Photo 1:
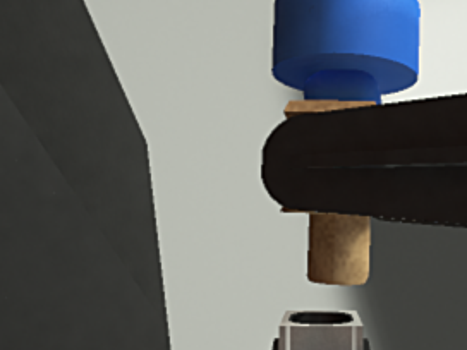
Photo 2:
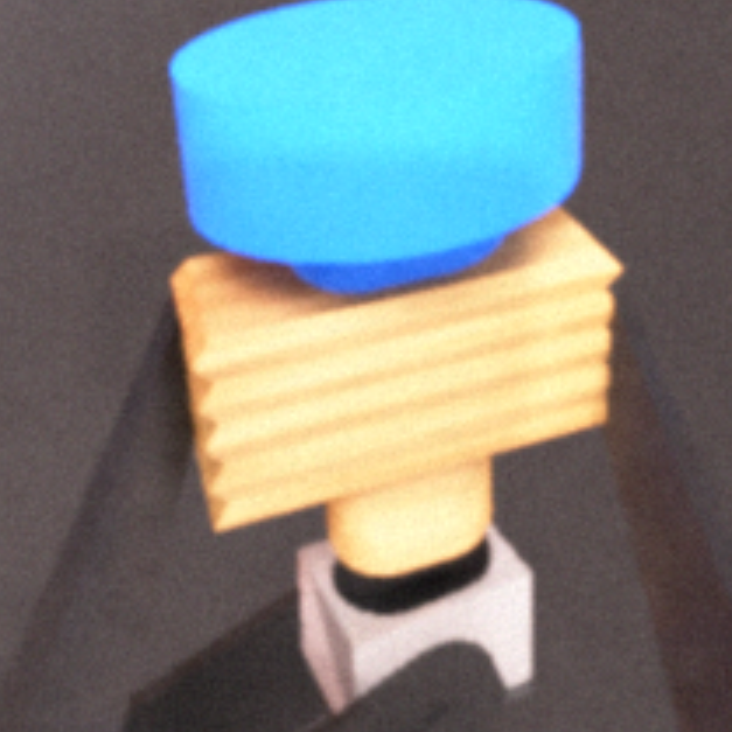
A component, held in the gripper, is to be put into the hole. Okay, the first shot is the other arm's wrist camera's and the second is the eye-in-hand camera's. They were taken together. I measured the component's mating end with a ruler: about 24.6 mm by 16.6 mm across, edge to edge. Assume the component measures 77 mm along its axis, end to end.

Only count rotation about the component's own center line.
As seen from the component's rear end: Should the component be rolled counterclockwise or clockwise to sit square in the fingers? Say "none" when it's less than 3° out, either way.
Clockwise
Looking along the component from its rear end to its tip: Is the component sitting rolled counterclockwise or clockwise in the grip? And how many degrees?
18° counterclockwise
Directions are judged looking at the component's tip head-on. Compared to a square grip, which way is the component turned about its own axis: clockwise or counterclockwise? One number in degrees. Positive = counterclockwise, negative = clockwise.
-18
